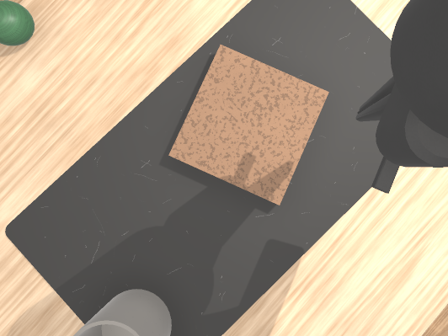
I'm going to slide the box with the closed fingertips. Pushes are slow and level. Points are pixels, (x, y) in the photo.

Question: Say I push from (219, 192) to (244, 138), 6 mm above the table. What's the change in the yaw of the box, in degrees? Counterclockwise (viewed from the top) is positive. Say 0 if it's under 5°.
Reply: 0

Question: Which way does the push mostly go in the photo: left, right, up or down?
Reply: up
